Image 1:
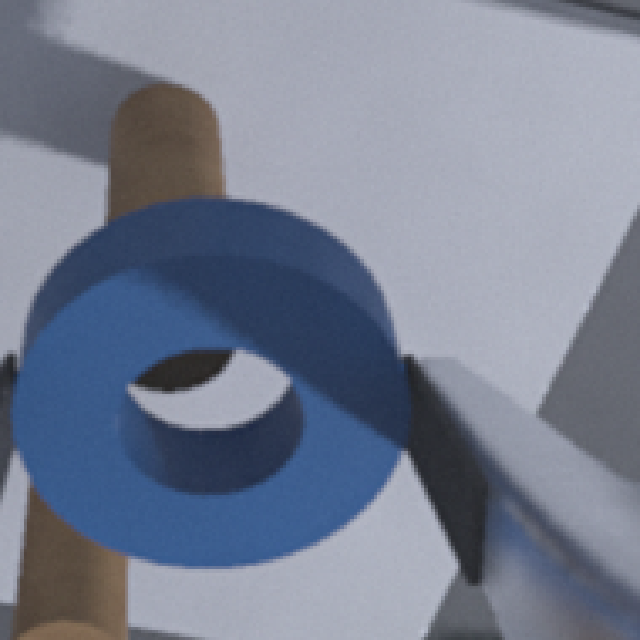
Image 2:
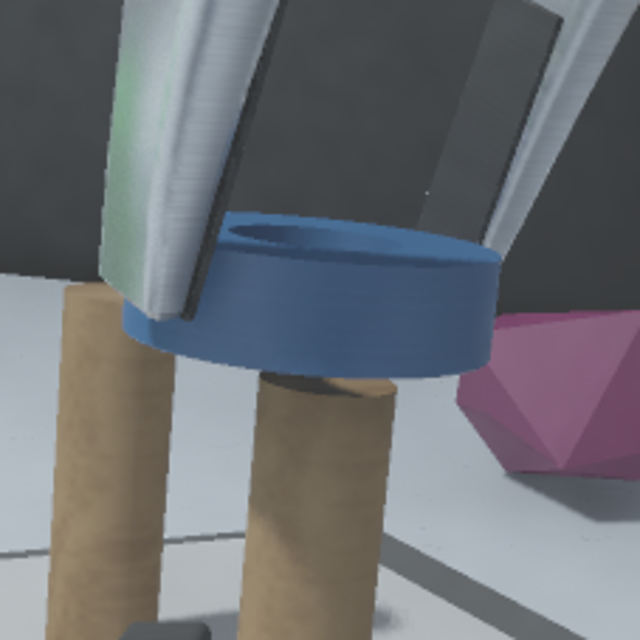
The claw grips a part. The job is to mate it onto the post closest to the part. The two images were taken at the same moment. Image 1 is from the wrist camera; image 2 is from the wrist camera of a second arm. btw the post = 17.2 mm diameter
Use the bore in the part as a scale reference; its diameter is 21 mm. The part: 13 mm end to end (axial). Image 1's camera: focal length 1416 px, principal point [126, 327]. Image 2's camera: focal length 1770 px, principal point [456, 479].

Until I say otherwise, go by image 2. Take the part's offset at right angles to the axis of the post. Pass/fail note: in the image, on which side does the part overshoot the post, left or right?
Left
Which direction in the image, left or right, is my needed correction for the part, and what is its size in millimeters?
Right, 3 mm
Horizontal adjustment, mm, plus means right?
3 mm
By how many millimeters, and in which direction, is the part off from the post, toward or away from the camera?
4 mm toward the camera
